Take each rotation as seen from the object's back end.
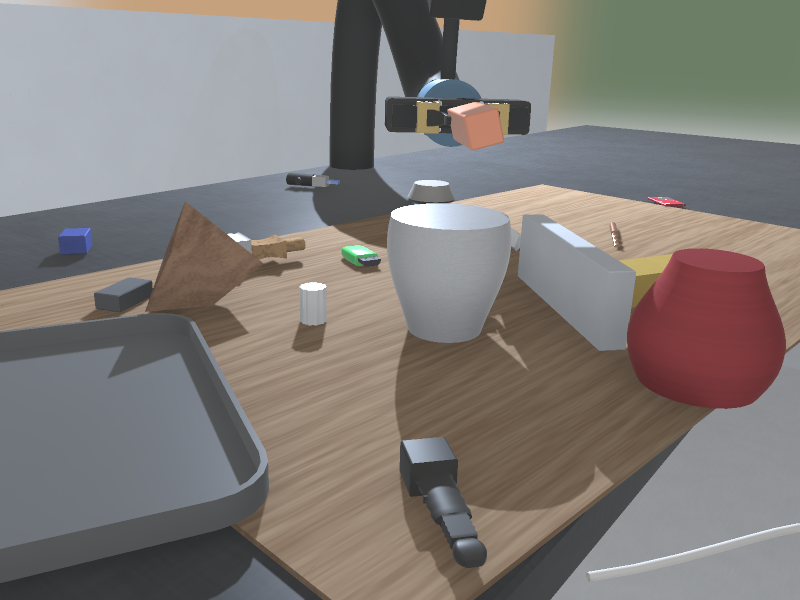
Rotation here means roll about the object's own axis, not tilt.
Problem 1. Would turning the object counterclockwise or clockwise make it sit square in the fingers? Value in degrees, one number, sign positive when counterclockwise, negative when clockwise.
15
